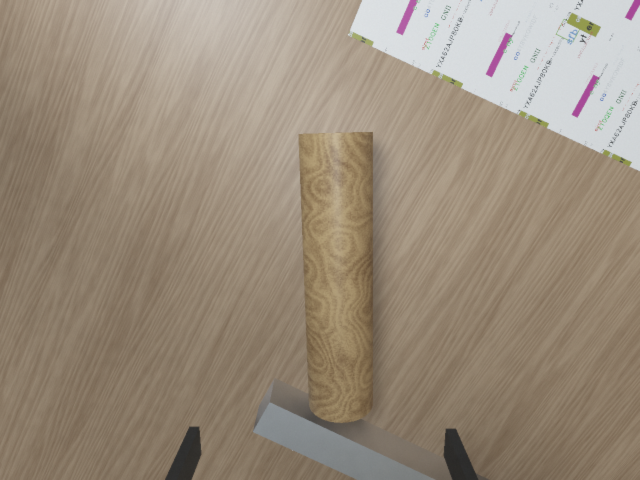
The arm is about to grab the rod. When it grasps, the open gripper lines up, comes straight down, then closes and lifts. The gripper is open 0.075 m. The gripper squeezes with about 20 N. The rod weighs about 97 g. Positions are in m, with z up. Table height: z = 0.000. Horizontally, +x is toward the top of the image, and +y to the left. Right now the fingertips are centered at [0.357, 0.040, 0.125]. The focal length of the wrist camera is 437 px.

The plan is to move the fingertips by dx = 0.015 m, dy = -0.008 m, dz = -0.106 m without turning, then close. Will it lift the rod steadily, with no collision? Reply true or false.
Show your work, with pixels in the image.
Open fingertips: [268, 279] and [408, 279]
Their height above the table: 0.018 m
Way in: clear.
The fingers overlap it by 0.018 m from their tips.
Width at the pads: 0.036 m
Once gripped, the pads press on it about 5° from head-on.
Weight: about 97 g
Center of mass: [338, 277], 0.002 m horizontally from the middle of where it's gripped
The pads can hold that.
Answer: true

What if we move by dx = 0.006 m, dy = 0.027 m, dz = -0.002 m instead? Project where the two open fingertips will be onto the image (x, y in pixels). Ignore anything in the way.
[114, 415] and [355, 417]

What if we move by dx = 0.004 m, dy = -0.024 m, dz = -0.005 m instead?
[280, 417] and [516, 419]

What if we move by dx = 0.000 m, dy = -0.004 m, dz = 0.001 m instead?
[213, 440] and [457, 442]

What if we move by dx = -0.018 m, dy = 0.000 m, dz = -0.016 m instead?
[217, 451] and [428, 452]

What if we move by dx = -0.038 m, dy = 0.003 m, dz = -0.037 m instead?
[225, 456] and [407, 457]

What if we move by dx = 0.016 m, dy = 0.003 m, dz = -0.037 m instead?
[217, 336] and [413, 336]

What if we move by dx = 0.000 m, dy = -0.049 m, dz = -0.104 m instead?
[344, 308] and [484, 308]
